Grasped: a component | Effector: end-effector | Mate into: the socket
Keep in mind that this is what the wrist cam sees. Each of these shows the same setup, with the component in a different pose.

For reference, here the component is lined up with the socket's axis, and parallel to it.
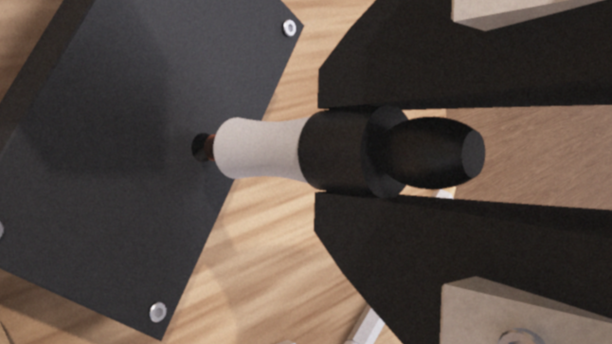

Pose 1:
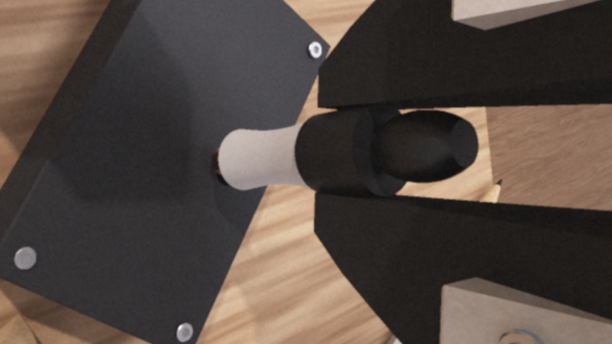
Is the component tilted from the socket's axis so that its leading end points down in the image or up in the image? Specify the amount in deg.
down, 5°
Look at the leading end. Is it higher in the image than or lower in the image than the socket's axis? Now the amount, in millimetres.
higher, 2.4 mm
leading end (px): (221, 161)
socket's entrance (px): (228, 171)

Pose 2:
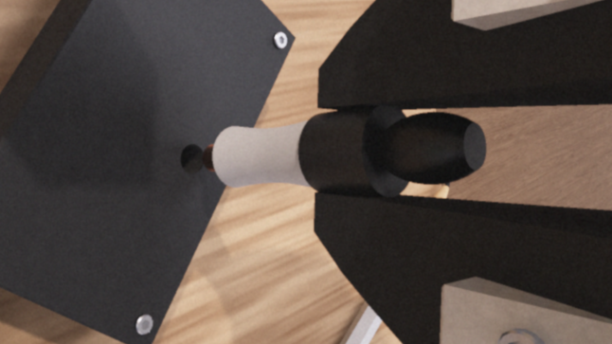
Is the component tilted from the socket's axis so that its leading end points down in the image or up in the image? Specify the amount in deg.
down, 3°
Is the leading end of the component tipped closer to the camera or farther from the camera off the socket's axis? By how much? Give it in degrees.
0°
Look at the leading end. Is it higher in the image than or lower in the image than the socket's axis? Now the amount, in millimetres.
higher, 0.5 mm
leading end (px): (212, 158)
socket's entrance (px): (192, 159)
